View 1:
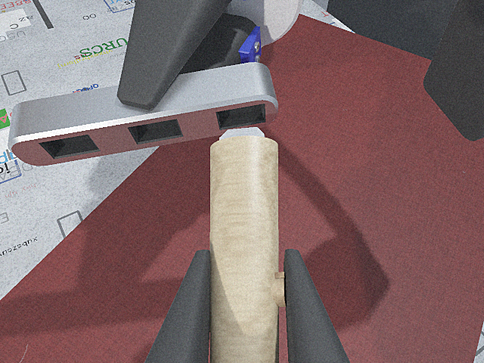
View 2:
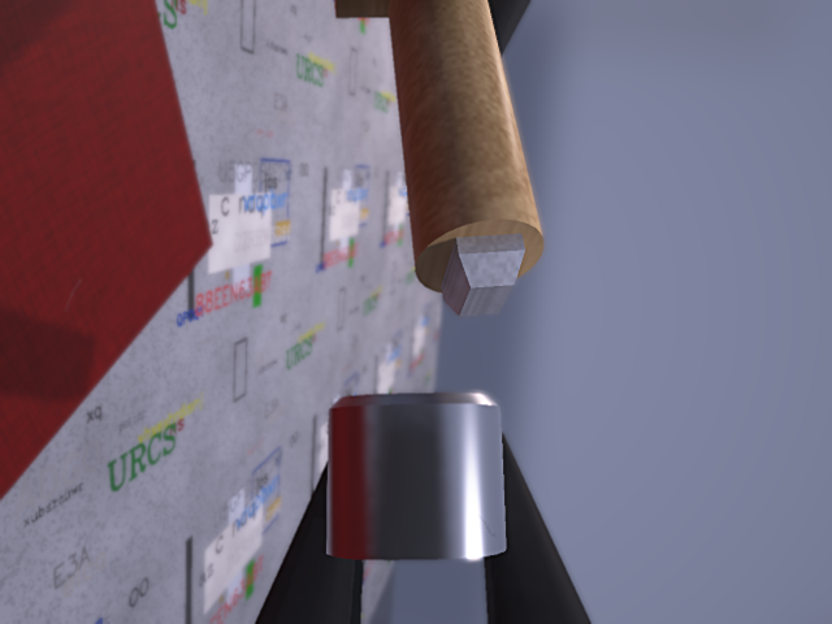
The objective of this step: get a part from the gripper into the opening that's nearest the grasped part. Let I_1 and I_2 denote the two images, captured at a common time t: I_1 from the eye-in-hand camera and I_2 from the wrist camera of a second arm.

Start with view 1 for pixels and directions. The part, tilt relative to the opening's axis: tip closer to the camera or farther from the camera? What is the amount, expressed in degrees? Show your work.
If it were straight, the part would be seen about 56° from end-on
It's seen about 62° from end-on
Its back end leans 62 - 56 = 6° farther from the camera, so its tip points closer to the camera
So: 6° closer
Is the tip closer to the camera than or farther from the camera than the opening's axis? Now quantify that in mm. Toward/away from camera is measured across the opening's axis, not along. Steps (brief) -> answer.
View 1: tip at x=243, y=132, opening at x=241, y=117
View 2: tip at x=485, y=301, opening at x=418, y=401
Let g be the gap along the axis, d the offset away from view 1's camera, and s the offset to the right in view 1
s ≈ -0.2 mm
In view 1 it looks 4.7 mm out along the axis: 0.81 g + 0.59 d = 4.7
In view 2 it looks 8.4 mm across the axis (right is positive): -1.0 d + 0.02 s = 8.4
Solving: g = 11.9 mm, d = -8.4 mm
So: 8.4 mm closer
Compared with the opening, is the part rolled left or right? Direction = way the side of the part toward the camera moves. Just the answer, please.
left
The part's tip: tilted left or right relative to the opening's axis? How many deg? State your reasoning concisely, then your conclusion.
Tip at x=243, y=132
50 mm back along its center line: x=244, y=294
If it were straight, that would be at x=274, y=288
The difference has a component of 31.7 px left
At about 3.74 px/mm, that's 31.7 / 3.74 = 8.5 mm
Its back end leans asin(8.5 / 50) = 10° that way, so its tip points right
So: 10° right
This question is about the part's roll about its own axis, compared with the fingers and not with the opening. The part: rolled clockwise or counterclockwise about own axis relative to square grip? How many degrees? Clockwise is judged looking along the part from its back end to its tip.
9° counterclockwise
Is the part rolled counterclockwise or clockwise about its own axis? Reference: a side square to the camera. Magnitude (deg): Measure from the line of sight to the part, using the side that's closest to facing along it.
11° counterclockwise
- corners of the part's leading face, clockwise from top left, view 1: x=227, y=129, x=256, y=126, x=259, y=134, x=231, y=137
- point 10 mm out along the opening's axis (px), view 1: x=246, y=140
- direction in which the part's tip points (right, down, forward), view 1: [0.00, -0.93, 0.37]
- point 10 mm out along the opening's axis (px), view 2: x=417, y=318
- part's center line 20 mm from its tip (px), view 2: x=462, y=164
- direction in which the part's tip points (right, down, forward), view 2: [0.12, 0.92, -0.37]
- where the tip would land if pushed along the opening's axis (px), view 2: x=489, y=400
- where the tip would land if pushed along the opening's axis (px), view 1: x=238, y=102
